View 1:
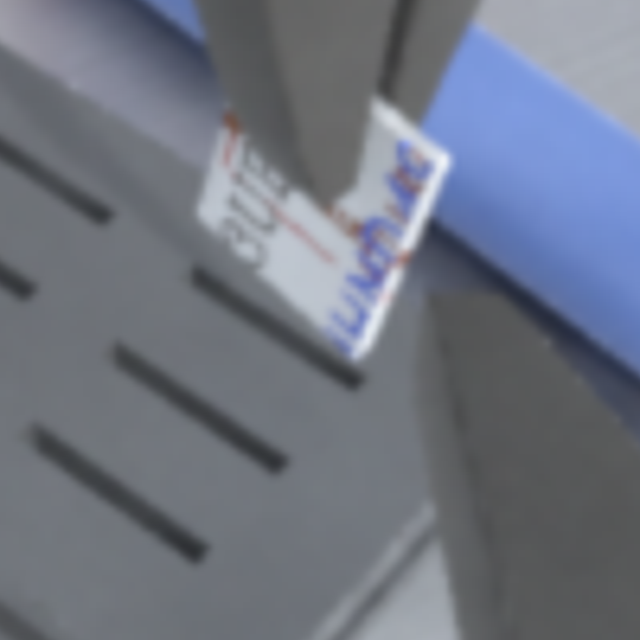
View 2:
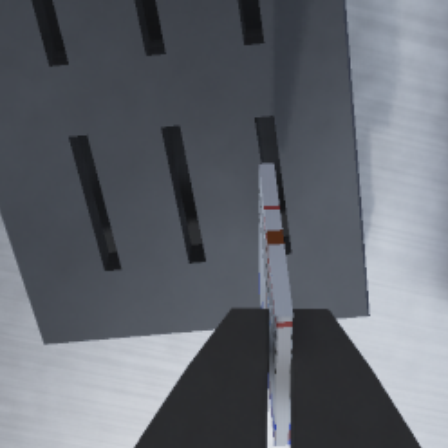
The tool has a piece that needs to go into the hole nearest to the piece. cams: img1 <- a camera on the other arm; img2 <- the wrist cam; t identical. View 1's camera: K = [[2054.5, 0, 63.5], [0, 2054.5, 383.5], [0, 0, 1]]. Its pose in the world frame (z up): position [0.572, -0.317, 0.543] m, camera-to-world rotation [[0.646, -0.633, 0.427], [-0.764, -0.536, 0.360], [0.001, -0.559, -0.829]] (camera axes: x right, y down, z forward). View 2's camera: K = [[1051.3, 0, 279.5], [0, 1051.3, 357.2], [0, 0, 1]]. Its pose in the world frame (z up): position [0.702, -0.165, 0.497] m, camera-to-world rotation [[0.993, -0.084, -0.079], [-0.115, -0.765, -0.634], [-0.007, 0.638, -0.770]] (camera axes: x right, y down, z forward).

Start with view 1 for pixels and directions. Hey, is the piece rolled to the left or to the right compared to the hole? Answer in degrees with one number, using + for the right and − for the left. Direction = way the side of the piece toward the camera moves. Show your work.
Across its leading end, its midline runs from (203, 212) to (360, 354)
Matched to the hole, that would run from (194, 219) to (369, 347)
So it's rolled about 7° to the left
So: -7
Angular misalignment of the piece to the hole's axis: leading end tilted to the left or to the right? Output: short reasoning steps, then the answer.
Leading end at (280, 282)
10 mm back along its center line: (300, 225)
If it were straight, that would be at (289, 225)
The difference has a component of 11.5 px to the right
At about 9.65 px/mm, that's 11.5 / 9.65 = 1.2 mm
Its back end leans asin(1.2 / 10) = 7° that way, so its leading end points to the left
So: Left
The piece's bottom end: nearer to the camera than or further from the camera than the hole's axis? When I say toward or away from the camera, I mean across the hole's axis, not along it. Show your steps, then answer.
View 1: leading end at (280, 282), hole at (272, 327)
View 2: leading end at (266, 230), hole at (274, 189)
Let g be the gap along the axis, d the offset away from view 1's camera, and s the offset to the right in view 1
s ≈ 0.2 mm
In view 1 it looks 4.9 mm out along the axis: 0.59 g + 0.81 d = 4.9
In view 2 it looks 6.2 mm out along the axis: 0.51 g - 0.53 d + 0.68 s = 6.2
Solving: g = 10.3 mm, d = -1.5 mm
So: Nearer
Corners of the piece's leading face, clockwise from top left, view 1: (196, 217), (210, 208), (367, 349), (354, 360)
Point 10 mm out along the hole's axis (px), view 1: (280, 273)
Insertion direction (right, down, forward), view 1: [0.00, 0.56, 0.83]
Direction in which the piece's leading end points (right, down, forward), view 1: [-0.12, 0.55, 0.83]
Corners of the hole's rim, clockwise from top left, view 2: (254, 117), (273, 115), (291, 254), (274, 255)
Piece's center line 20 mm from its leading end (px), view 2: (276, 321)
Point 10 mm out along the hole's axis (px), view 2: (273, 223)
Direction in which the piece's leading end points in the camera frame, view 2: [-0.08, -0.70, 0.71]
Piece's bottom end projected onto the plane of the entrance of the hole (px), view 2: (267, 194)
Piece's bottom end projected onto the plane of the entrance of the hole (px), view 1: (272, 337)
